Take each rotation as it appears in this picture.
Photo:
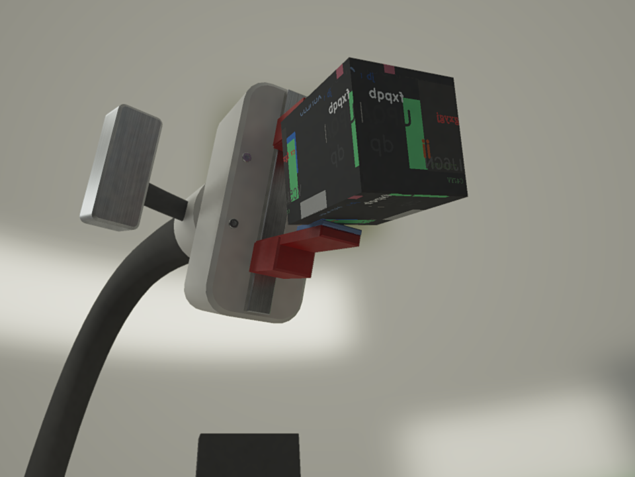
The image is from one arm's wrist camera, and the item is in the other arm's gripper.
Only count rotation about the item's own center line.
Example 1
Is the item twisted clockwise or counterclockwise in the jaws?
counterclockwise
